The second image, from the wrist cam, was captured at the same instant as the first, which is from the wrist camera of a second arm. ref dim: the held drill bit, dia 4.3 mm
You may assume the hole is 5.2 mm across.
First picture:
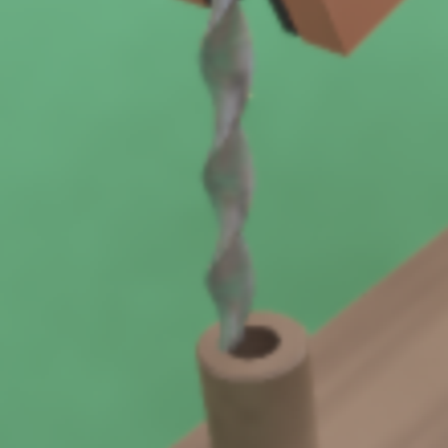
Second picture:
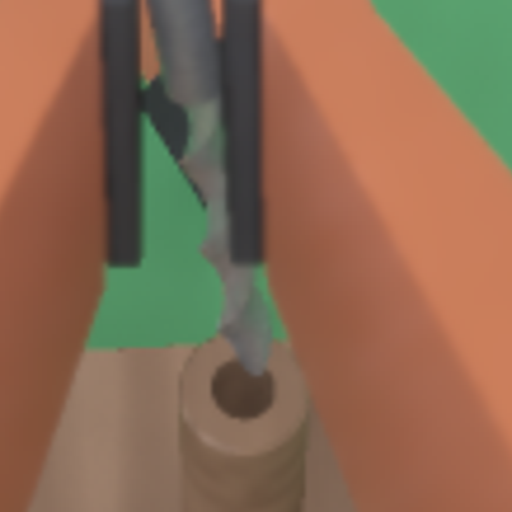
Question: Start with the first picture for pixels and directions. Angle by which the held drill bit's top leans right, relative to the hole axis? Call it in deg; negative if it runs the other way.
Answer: 5
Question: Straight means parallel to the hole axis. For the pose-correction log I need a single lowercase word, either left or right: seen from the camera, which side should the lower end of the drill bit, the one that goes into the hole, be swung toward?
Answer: right
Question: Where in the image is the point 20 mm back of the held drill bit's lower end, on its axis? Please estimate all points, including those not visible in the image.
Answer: (227, 151)
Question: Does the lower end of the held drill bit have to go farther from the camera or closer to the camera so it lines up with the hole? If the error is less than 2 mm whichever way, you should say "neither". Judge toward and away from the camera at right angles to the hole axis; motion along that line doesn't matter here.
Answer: neither
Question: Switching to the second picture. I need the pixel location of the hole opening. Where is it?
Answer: (243, 388)
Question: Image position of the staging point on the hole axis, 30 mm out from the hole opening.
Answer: (245, 156)
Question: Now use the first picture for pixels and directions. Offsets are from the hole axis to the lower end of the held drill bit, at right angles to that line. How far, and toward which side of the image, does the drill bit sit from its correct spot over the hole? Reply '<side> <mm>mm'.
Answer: left 1.9mm
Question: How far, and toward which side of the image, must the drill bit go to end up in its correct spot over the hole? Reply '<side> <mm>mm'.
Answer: right 1.9mm
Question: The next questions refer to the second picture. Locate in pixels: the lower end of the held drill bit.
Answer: (248, 352)
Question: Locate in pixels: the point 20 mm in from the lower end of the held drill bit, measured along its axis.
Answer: (220, 209)
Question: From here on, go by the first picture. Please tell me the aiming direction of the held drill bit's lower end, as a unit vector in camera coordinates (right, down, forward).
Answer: [-0.10, 0.74, 0.66]
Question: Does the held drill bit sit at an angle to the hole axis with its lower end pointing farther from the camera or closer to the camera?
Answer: Farther
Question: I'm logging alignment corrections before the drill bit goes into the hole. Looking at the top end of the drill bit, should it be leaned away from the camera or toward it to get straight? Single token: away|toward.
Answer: away
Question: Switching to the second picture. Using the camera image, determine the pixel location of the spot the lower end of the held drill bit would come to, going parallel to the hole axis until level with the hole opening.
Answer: (248, 363)
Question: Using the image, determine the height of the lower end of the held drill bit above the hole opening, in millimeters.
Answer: 1.6
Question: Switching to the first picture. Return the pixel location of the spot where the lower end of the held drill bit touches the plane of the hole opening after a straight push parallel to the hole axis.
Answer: (232, 351)
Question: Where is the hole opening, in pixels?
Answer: (252, 342)
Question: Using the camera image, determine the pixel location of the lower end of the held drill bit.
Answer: (230, 337)
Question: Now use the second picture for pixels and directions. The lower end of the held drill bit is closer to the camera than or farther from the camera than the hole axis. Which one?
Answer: Farther
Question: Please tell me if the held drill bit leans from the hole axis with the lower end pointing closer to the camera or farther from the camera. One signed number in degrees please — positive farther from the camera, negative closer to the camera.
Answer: 2
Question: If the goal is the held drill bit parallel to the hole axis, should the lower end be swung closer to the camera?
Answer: Yes
